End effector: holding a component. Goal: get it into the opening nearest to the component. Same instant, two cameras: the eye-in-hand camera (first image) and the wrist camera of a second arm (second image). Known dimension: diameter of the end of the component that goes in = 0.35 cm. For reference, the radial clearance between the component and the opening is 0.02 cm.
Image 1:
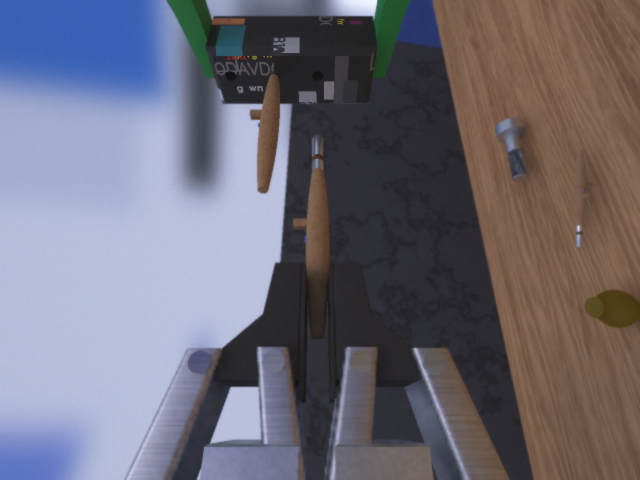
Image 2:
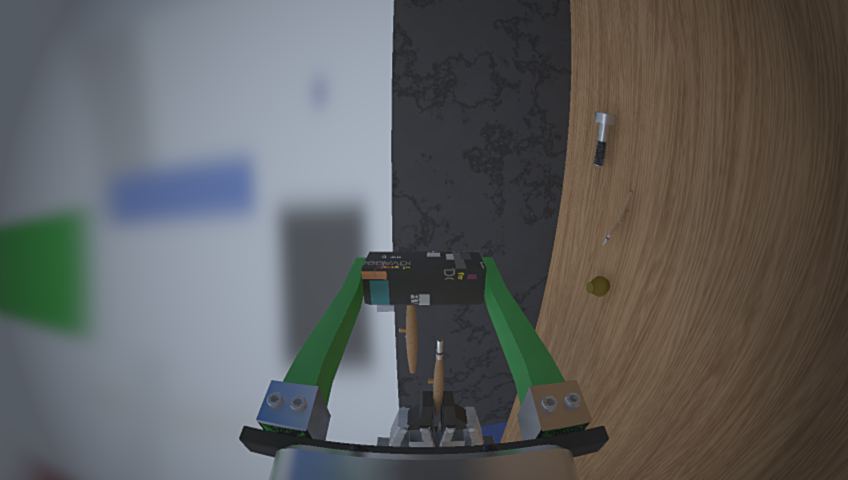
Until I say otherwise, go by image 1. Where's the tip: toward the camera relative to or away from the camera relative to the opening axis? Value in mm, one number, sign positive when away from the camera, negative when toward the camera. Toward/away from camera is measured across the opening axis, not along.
2
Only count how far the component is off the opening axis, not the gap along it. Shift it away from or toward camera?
Toward
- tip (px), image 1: (317, 138)
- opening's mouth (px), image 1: (317, 76)
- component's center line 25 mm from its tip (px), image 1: (317, 199)
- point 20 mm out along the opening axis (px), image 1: (317, 113)
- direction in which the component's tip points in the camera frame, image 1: [0.00, -0.88, 0.48]
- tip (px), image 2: (439, 340)
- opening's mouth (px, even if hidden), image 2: (441, 298)
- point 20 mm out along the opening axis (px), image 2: (440, 328)
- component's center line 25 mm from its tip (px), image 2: (438, 371)
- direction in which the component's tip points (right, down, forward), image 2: [0.00, -0.95, -0.32]
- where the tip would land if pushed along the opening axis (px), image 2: (441, 296)
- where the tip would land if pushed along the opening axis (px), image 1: (318, 81)
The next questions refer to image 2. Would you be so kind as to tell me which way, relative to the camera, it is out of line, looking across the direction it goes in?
Away from the camera
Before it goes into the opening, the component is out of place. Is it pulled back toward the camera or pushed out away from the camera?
Pushed out
